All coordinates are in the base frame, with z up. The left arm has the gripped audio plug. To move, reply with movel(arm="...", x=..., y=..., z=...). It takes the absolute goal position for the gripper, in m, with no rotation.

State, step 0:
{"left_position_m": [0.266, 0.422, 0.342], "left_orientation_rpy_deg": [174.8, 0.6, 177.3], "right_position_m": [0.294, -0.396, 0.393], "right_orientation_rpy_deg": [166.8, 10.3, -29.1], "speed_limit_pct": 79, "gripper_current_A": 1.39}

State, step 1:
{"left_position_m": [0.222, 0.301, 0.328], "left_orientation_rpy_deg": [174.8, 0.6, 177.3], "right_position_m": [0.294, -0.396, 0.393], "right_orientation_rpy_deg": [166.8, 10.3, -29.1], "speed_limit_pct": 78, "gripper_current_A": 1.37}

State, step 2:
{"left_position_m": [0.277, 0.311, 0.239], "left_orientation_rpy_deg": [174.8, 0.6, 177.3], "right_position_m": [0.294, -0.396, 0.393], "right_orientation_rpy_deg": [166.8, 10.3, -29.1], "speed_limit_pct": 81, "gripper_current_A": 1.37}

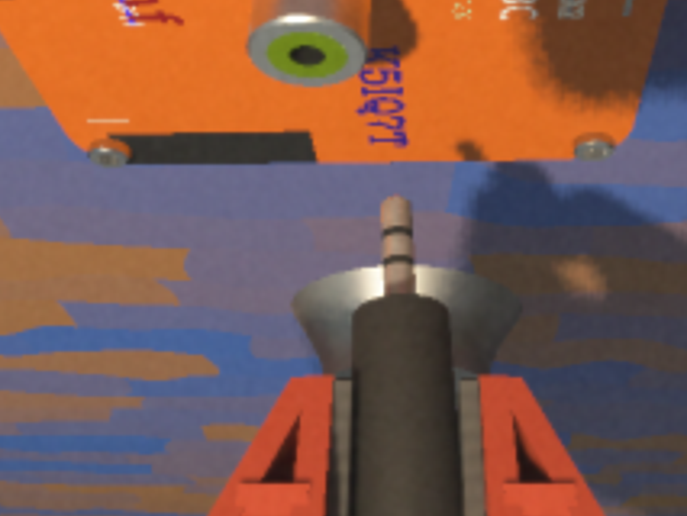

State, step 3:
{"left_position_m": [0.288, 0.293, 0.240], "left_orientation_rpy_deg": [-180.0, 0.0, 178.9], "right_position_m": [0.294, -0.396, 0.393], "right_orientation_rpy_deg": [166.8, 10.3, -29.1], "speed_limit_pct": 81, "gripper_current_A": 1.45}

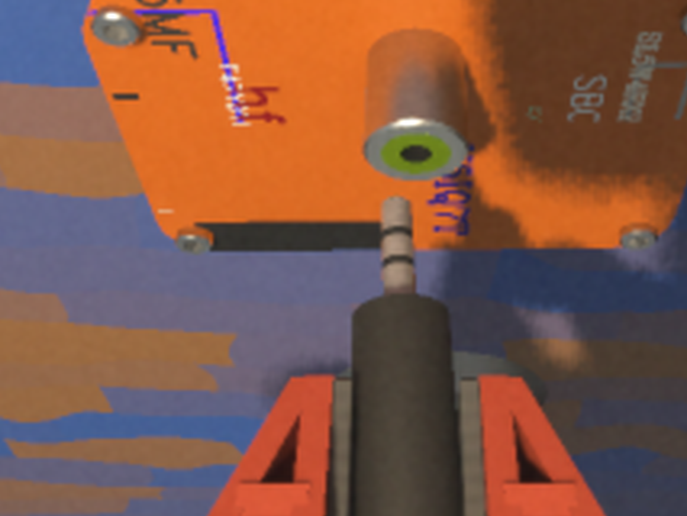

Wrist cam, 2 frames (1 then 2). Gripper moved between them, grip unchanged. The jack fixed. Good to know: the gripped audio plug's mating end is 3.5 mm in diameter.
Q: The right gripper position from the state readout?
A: [0.294, -0.396, 0.393]

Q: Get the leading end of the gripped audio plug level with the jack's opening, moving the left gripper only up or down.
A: movel(arm="left", x=0.288, y=0.293, z=0.231)

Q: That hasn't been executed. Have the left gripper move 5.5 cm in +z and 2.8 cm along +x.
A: movel(arm="left", x=0.316, y=0.293, z=0.295)

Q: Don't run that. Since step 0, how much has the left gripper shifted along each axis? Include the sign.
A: [0.022, -0.129, -0.102]
